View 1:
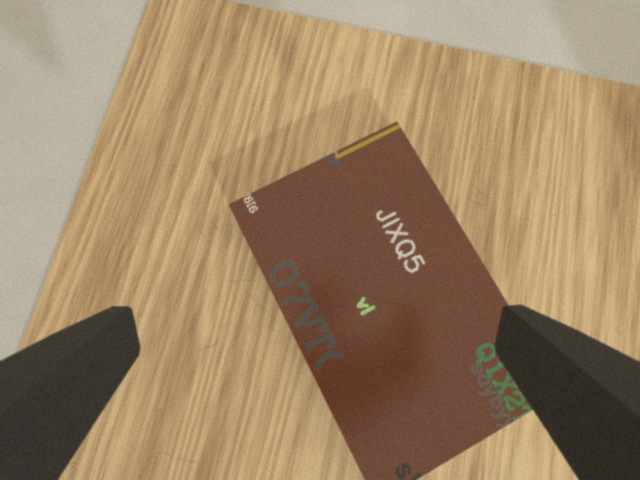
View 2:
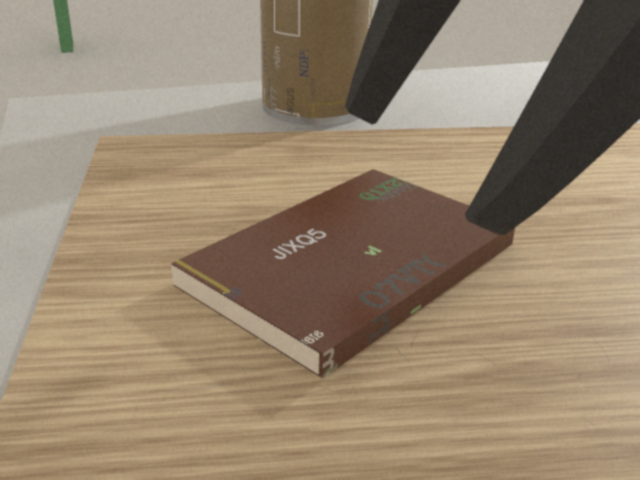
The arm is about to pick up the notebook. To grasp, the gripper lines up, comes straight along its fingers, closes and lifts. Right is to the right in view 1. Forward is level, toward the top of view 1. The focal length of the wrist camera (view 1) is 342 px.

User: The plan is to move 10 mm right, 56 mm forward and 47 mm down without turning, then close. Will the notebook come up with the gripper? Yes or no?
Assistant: No

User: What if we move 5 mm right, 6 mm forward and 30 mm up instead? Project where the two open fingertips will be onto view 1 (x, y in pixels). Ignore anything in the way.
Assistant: (85, 308) and (598, 306)

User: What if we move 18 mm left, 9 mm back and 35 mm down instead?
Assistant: (134, 344) and (404, 343)

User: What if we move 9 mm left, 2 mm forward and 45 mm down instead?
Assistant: (171, 313) and (418, 312)

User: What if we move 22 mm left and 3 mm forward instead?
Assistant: (58, 319) and (419, 317)
